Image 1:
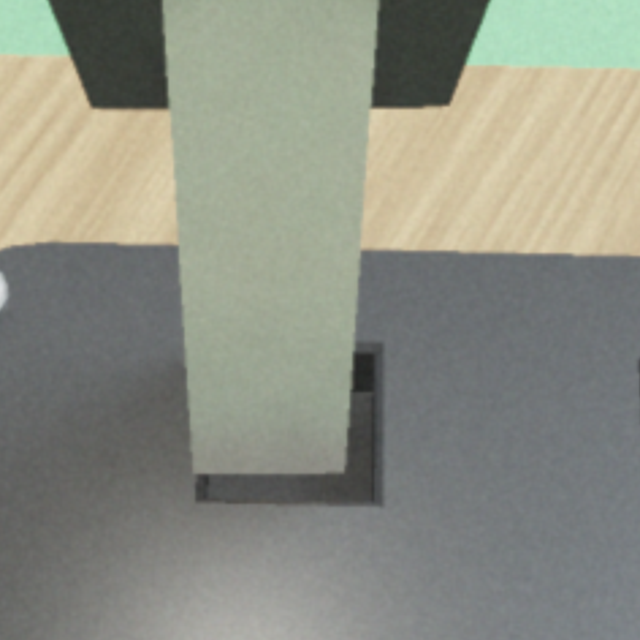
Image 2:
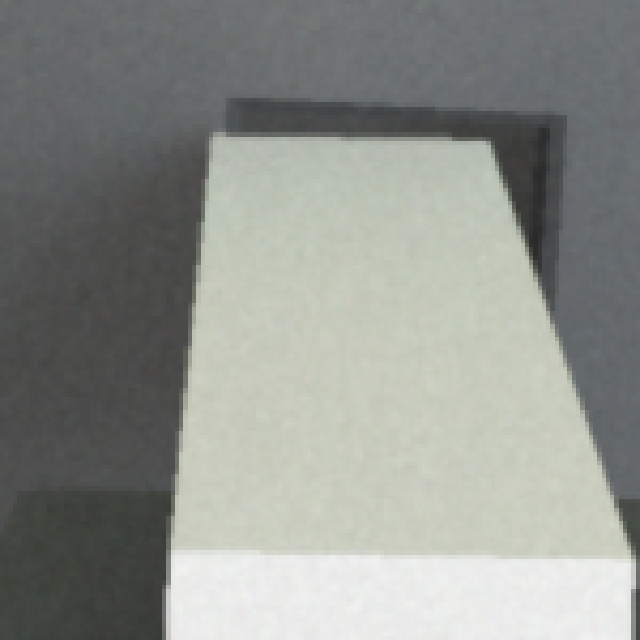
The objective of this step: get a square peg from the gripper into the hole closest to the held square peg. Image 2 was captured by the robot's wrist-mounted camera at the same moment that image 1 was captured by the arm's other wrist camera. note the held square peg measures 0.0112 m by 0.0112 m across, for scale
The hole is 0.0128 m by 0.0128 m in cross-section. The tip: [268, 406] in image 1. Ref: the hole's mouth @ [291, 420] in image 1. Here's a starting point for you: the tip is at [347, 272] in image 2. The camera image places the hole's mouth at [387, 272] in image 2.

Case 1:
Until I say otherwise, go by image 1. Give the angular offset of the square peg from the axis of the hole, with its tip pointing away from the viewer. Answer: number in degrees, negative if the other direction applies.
0
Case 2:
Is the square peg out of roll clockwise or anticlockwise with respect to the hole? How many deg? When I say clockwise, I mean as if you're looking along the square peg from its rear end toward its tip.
2 degrees anticlockwise
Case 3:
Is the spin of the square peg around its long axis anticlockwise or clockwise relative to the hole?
anticlockwise
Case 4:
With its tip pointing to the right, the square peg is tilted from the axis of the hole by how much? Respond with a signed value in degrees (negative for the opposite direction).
0
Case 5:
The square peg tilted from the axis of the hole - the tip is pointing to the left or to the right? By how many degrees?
0 degrees
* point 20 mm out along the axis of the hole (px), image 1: [294, 285]
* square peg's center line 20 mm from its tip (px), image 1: [268, 267]
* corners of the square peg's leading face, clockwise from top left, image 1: [194, 341], [341, 340], [344, 473], [193, 473]
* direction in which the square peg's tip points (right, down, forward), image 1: [0.01, 0.45, 0.89]
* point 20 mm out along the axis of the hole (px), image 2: [405, 388]
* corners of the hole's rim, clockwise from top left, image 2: [241, 112], [551, 128], [531, 430], [226, 414]
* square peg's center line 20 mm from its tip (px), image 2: [358, 390]
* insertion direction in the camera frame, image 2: [0.00, -0.16, 0.99]
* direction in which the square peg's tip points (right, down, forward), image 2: [0.00, -0.16, 0.99]
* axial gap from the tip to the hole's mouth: 1.7 mm
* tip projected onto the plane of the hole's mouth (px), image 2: [346, 263]
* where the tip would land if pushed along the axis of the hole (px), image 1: [268, 416]
